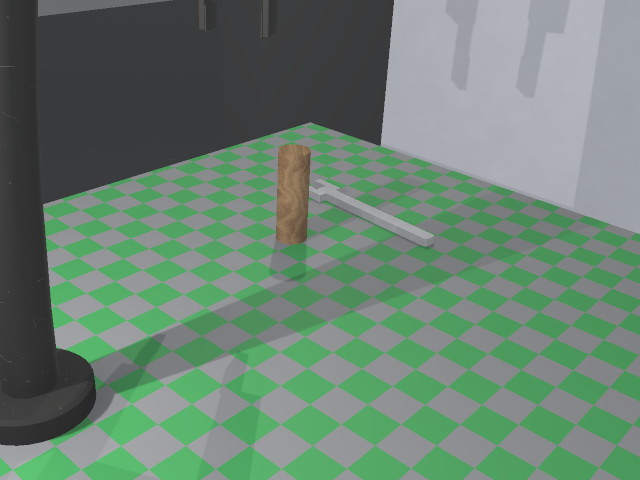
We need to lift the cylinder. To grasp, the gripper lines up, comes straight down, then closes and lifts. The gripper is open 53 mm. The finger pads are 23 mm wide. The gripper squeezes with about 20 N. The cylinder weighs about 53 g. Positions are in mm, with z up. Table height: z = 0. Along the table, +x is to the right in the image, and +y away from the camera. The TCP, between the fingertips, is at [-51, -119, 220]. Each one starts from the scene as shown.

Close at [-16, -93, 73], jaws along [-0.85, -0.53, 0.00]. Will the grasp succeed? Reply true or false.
false

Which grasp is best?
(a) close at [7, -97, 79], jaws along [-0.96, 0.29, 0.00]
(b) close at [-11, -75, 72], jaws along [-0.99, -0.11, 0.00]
(a)

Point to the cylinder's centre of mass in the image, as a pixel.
[292, 194]
